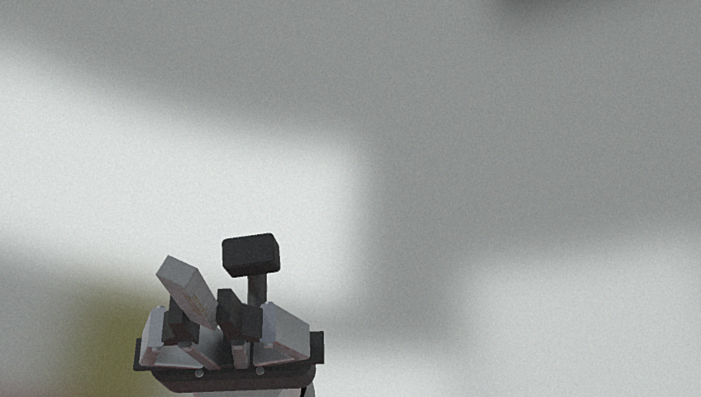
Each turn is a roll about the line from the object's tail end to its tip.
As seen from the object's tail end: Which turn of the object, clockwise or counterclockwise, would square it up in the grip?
clockwise
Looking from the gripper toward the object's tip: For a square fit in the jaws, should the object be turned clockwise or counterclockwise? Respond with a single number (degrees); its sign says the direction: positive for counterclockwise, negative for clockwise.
-27
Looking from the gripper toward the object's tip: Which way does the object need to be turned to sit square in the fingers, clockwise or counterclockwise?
clockwise
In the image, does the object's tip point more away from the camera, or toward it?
toward
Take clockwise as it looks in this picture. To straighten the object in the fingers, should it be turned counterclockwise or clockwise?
counterclockwise
